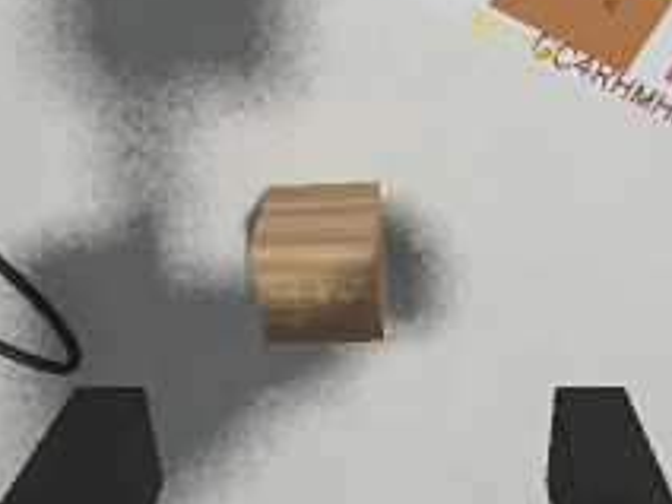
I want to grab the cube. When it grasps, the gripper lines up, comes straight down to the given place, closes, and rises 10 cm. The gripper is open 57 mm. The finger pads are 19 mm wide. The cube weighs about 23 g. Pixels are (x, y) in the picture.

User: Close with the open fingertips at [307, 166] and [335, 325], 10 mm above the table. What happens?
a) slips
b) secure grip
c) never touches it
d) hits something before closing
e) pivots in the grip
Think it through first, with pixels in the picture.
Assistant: Way in: clear.
The fingers overlap it by 24 mm from their tips.
Width at the pads: 34 mm
Once gripped, the pads press on it head-on.
Weight: about 23 g
Center of mass: [324, 261], 1 mm horizontally from the middle of where it's gripped
The pads can hold that.
Answer: b
